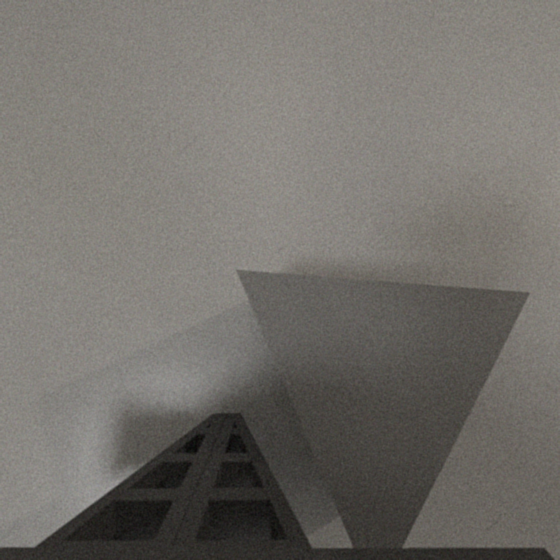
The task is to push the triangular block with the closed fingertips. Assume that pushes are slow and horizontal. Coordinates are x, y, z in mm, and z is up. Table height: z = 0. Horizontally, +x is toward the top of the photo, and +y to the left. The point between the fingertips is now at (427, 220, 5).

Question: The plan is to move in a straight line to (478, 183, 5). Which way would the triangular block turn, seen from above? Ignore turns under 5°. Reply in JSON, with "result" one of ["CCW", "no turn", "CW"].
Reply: {"result": "CW"}

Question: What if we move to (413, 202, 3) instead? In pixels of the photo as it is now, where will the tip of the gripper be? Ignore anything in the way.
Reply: (282, 473)

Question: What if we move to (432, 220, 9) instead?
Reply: (225, 414)

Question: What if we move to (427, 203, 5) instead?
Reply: (278, 428)
